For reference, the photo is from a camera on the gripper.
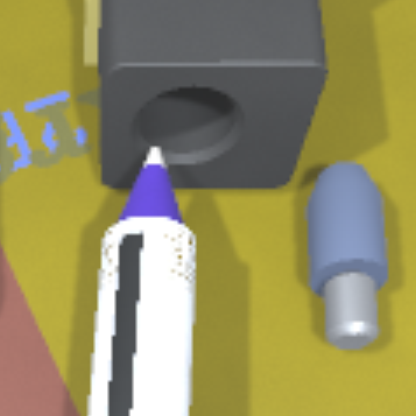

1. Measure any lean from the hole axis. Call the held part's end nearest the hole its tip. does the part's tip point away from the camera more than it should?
yes
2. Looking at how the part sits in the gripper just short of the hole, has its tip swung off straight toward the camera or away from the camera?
Its tip has swung 2.4° away from the camera.
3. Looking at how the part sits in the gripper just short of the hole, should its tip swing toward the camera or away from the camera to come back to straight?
Its tip should swing 2.4° toward the camera.
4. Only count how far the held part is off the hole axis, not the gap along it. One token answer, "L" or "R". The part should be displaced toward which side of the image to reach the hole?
R
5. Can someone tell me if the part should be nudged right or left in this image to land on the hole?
It should be nudged right.
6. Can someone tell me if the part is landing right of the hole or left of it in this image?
It's landing left of it.
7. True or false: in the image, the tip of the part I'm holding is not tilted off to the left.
True
